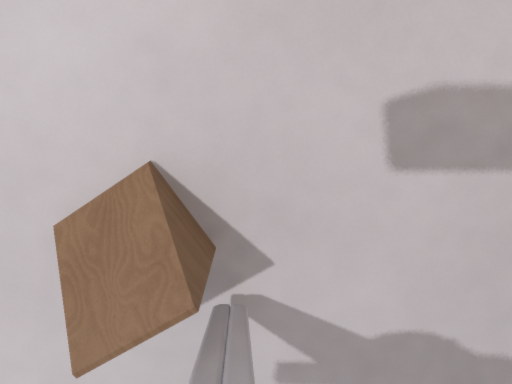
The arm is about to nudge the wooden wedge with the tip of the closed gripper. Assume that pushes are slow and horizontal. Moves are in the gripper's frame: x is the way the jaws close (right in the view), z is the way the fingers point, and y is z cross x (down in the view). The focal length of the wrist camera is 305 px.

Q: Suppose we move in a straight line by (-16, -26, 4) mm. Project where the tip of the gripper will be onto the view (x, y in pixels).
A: (187, 250)

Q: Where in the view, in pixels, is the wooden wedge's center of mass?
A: (134, 264)

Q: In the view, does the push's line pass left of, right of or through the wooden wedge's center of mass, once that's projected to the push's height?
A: Right of it

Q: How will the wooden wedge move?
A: It slides, and turns counterclockwise by about 20° (seen from above).

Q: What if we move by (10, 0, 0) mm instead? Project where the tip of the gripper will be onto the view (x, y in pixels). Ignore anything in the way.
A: (256, 309)

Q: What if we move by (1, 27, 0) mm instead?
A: (234, 353)
